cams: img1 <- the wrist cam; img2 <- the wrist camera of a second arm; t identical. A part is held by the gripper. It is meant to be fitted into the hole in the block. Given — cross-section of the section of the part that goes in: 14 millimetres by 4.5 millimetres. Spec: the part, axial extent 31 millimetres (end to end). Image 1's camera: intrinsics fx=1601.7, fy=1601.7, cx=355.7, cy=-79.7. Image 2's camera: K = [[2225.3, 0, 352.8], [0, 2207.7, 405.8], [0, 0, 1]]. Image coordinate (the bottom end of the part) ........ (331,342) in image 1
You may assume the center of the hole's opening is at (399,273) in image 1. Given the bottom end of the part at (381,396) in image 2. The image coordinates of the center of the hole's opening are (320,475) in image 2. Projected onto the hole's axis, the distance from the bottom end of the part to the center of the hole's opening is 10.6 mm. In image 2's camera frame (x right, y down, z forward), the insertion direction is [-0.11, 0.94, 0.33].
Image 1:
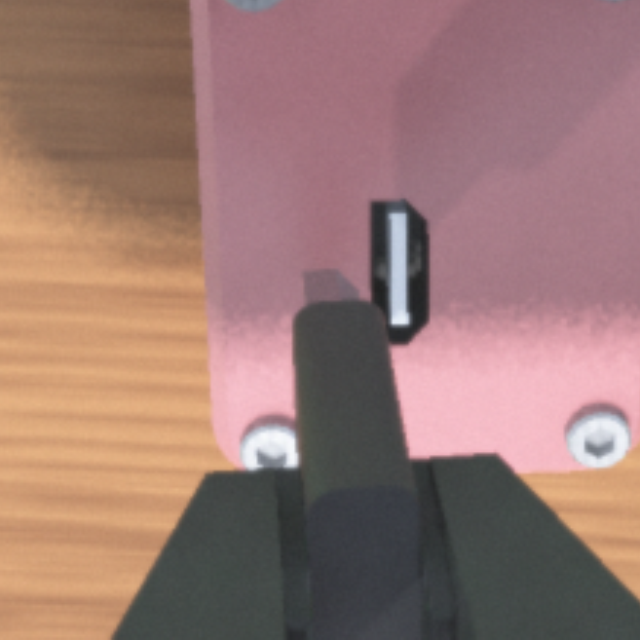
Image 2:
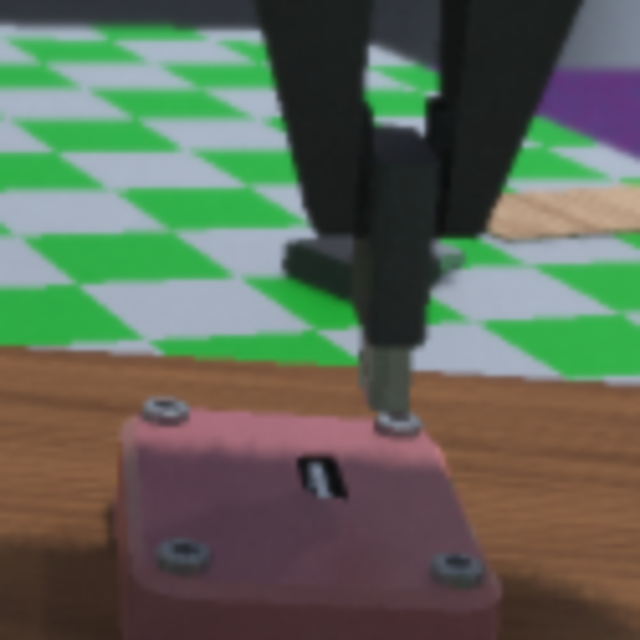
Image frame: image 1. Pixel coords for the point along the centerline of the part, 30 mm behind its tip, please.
(364,607)

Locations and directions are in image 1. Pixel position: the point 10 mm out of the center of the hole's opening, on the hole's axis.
(407,337)

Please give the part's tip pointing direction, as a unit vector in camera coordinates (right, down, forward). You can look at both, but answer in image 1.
[-0.08, -0.32, 0.95]

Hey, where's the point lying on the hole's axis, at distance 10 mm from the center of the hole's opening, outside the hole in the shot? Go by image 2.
(329,397)

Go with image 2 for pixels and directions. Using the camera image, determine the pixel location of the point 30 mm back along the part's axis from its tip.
(397,150)

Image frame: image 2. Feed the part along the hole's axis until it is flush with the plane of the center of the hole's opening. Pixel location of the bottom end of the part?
(371,478)

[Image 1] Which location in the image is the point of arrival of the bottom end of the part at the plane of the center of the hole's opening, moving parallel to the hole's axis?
(329,274)

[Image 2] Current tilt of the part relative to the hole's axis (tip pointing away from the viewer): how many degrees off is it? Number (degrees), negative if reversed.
0

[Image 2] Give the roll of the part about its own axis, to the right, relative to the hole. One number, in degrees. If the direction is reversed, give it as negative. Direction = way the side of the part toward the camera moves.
0

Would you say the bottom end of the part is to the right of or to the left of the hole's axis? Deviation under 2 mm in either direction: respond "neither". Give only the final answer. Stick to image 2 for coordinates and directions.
right

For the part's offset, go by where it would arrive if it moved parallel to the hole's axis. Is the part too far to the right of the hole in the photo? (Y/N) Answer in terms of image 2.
Y

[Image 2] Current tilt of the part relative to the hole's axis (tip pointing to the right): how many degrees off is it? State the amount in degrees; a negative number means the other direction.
3

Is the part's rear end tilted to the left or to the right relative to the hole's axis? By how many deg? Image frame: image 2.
left, 3°

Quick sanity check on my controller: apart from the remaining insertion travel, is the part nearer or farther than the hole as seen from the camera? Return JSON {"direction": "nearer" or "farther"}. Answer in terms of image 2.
{"direction": "farther"}

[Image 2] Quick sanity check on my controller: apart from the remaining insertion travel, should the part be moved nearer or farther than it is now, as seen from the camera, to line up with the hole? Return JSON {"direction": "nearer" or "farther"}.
{"direction": "nearer"}

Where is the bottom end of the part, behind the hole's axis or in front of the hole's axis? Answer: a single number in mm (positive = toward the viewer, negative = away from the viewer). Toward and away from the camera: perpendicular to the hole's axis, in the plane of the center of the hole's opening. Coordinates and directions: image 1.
0.5

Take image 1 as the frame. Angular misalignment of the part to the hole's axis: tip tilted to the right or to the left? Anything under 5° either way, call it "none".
none
